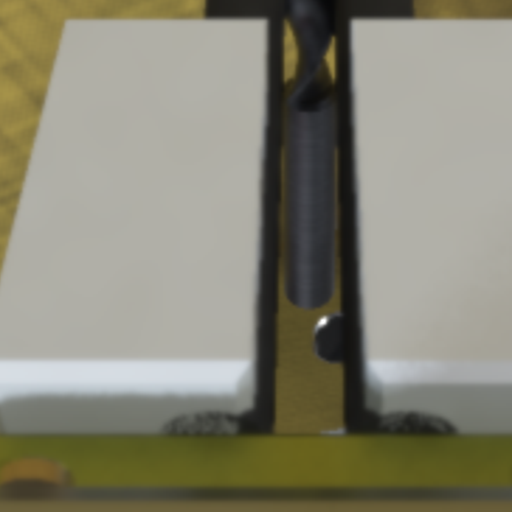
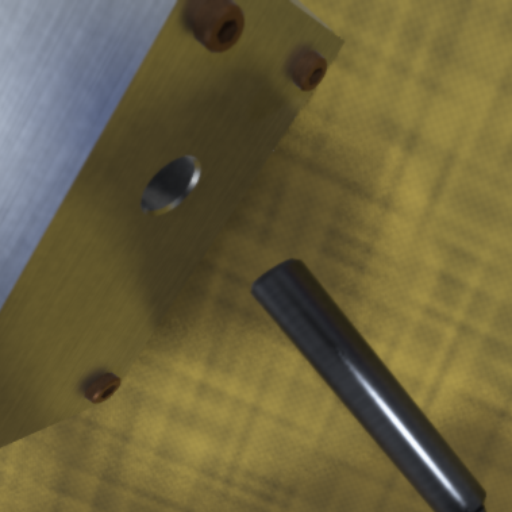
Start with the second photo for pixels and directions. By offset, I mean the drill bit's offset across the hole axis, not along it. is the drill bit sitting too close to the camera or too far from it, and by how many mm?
too close to the camera, 3 mm
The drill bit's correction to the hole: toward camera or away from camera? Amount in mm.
Away from camera, 3 mm.
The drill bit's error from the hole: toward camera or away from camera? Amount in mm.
Toward camera, 3 mm.
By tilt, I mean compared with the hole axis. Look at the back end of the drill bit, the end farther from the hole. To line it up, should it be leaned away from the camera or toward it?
Toward it
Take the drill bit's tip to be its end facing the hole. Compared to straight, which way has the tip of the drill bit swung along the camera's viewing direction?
Toward the camera
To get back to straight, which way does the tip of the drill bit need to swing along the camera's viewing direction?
Away from the camera
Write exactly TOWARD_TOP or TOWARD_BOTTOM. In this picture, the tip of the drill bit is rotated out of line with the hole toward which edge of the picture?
TOWARD_TOP
